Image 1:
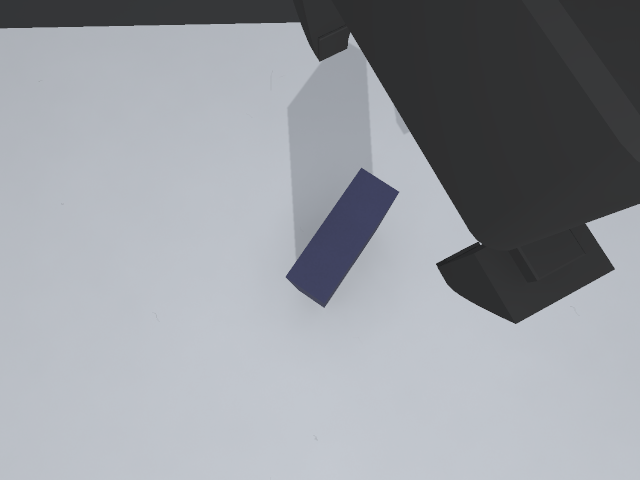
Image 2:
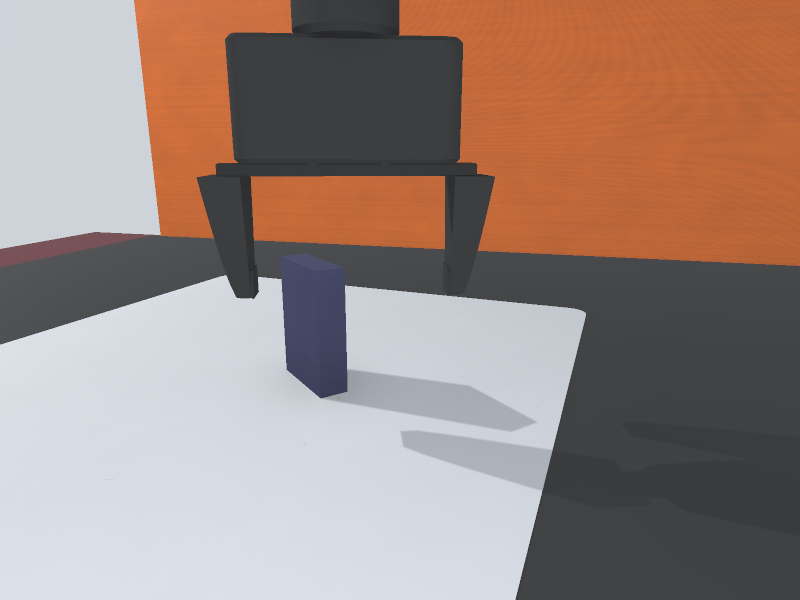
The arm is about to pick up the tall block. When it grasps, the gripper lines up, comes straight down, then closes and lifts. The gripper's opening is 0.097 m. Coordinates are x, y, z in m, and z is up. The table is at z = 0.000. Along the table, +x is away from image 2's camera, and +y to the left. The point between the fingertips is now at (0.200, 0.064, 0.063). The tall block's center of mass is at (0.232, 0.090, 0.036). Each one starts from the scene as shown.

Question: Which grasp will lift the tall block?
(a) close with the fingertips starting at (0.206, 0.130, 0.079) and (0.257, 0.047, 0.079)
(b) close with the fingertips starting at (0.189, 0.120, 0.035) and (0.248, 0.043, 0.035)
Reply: (b)

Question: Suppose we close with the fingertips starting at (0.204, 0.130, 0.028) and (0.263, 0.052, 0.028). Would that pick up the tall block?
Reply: Yes.

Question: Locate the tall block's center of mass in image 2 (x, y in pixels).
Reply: (313, 322)
